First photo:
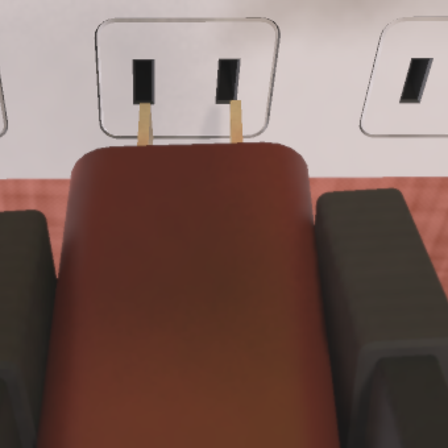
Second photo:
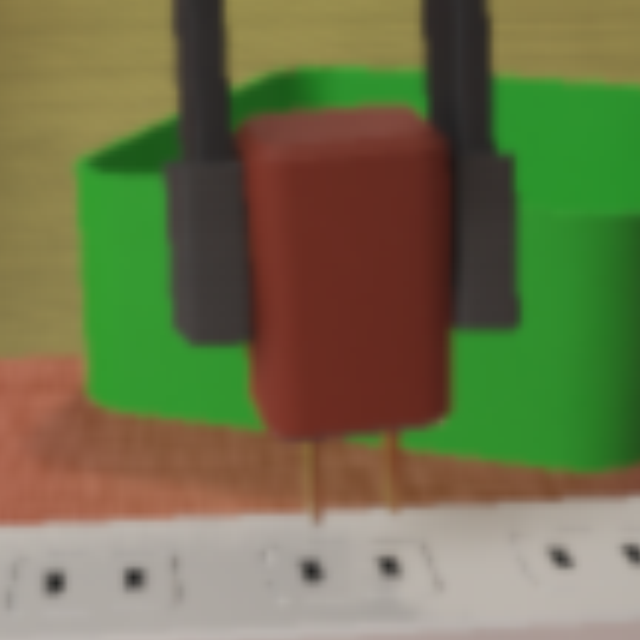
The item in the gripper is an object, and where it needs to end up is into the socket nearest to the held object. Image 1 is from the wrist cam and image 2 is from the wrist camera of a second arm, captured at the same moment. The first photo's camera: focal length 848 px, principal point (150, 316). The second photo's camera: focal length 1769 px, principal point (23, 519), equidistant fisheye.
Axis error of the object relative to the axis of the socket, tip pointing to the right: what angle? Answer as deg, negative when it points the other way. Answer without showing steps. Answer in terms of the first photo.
+2.6
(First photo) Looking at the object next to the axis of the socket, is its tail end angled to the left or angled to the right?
Left
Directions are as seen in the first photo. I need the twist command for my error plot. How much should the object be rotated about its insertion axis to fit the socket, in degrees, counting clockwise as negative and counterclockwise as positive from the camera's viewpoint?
-3.9°
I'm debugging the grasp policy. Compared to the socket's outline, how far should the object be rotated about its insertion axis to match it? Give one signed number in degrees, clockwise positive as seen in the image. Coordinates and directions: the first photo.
3.9°
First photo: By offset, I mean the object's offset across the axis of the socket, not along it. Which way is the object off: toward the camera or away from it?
Toward the camera, 0.7 mm.
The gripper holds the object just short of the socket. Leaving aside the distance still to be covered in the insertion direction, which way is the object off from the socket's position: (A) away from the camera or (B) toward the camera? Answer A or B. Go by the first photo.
B
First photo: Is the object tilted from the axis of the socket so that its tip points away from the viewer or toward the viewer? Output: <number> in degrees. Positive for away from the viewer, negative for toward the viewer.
-1.9
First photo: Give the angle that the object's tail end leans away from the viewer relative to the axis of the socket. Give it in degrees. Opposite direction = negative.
+1.9
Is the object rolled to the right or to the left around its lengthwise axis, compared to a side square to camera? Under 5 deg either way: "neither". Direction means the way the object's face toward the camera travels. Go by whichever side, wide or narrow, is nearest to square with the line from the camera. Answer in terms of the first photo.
neither
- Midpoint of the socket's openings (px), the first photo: (185, 82)
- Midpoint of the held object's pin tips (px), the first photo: (190, 117)
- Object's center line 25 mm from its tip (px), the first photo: (189, 248)
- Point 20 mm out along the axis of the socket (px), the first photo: (191, 170)
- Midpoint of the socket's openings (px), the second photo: (351, 569)
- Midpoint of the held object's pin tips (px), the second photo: (353, 512)
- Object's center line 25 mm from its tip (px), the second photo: (348, 363)
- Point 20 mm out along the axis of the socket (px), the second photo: (352, 451)
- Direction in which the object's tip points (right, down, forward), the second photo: [0.11, 0.90, 0.43]
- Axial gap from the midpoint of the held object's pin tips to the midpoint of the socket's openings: 9.4 mm
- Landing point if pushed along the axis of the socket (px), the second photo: (352, 567)
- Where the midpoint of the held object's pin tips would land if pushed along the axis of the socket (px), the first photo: (188, 78)
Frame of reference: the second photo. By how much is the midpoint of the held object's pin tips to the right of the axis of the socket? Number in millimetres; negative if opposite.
+0.3
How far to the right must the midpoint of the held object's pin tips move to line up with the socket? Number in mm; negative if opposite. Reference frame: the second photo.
-0.3
